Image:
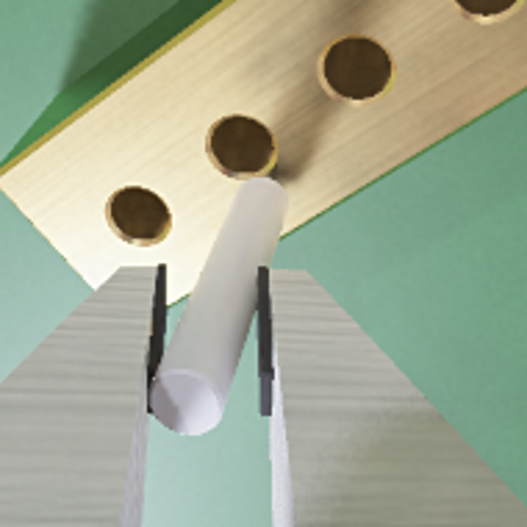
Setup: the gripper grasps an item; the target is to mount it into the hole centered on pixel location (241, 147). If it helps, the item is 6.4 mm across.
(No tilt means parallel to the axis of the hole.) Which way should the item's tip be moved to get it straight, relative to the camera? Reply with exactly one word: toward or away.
toward

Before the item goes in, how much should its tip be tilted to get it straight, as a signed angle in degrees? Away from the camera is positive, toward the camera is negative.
-6°

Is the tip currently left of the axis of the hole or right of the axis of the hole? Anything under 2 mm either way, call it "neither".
Right

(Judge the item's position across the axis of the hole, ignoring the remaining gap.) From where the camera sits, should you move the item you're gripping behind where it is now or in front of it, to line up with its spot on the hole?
In front
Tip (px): (262, 201)
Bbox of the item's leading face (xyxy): [235, 175, 289, 226]
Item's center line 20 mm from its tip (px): (231, 282)
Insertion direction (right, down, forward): [0.23, -0.44, 0.87]
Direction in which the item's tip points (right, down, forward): [0.20, -0.35, 0.91]
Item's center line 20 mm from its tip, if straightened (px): (226, 299)
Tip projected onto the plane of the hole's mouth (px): (266, 190)
